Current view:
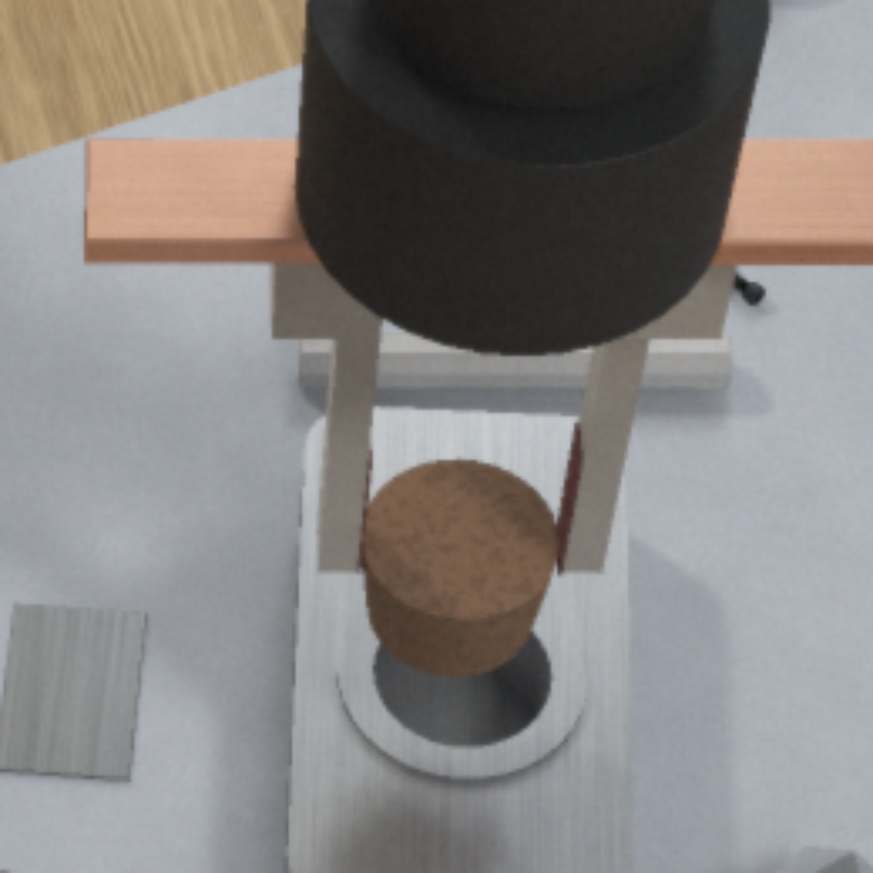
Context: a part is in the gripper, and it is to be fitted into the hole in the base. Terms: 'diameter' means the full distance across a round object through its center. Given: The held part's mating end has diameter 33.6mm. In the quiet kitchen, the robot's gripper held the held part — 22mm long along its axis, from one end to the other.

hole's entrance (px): (462, 672)
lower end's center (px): (450, 607)
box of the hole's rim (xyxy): [373, 599, 550, 747]
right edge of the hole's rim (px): (551, 685)
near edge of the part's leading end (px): (440, 676)
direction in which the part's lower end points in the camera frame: [0.04, 0.55, 0.84]
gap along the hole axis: 28.8 mm
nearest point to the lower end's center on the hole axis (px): (475, 587)
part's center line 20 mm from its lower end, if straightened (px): (459, 544)
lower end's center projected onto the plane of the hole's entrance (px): (438, 692)
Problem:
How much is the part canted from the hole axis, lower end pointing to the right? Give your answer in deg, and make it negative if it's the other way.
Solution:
0
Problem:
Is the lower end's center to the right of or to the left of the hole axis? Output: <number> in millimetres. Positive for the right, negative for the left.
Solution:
-4.0
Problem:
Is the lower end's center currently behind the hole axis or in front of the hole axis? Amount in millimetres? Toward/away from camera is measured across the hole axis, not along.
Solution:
in front, 5.4 mm
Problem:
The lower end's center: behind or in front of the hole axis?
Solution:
in front
